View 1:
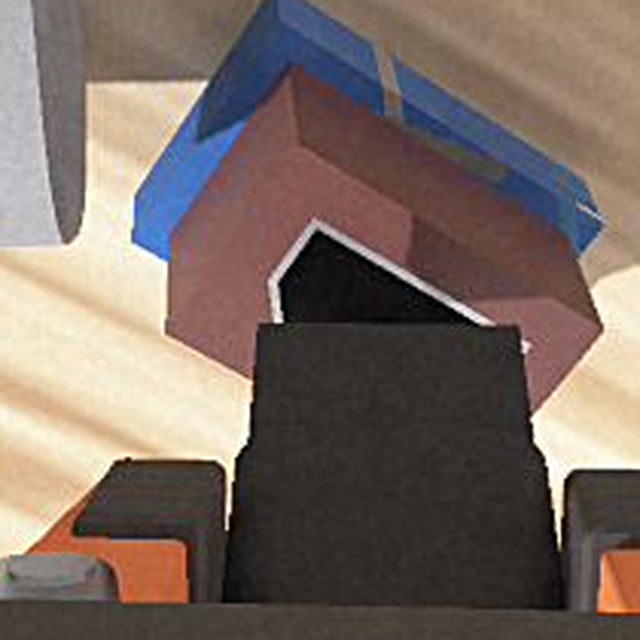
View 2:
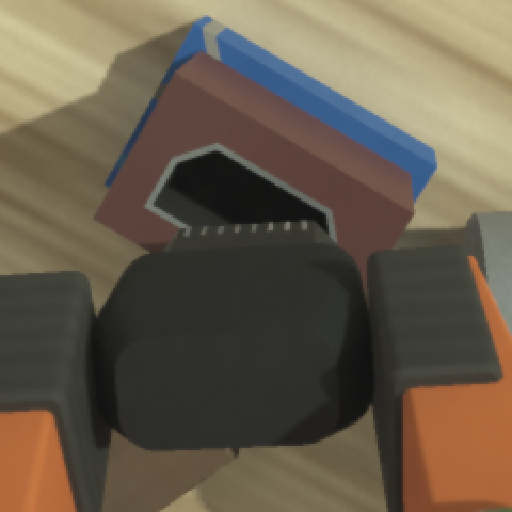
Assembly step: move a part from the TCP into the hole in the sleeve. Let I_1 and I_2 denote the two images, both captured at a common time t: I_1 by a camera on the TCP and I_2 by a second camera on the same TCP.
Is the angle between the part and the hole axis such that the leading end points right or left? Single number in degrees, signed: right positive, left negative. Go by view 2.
-2
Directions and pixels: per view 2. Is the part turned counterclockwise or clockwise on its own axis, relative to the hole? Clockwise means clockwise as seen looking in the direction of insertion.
Counterclockwise
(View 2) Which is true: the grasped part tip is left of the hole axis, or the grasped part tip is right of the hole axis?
Right
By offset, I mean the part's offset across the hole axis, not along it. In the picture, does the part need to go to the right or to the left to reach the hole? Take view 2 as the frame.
It needs to go to the left.
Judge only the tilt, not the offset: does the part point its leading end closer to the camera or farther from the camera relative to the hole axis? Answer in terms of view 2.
Farther
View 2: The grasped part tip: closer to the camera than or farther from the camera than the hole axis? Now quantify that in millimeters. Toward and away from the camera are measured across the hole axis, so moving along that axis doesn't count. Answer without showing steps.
Farther, 1.8 mm
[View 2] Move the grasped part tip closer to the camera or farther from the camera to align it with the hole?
Closer
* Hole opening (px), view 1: (387, 332)
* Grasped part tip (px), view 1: (387, 370)
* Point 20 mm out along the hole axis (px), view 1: (410, 458)
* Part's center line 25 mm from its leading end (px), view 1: (392, 571)
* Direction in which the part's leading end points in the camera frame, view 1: [-0.01, -0.60, 0.80]
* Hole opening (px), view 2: (250, 216)
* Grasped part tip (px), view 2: (249, 265)
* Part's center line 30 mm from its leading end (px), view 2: (232, 360)
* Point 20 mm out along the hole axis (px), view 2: (227, 272)
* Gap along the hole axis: 10.7 mm
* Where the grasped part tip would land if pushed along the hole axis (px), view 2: (260, 235)
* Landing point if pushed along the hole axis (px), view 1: (376, 307)
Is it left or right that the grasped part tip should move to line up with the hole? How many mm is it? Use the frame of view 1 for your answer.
Right, 0.6 mm
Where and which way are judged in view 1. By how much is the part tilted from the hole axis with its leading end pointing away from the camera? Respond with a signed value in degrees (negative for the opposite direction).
-3
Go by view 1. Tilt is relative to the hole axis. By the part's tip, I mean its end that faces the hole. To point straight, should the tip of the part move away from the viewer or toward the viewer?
away
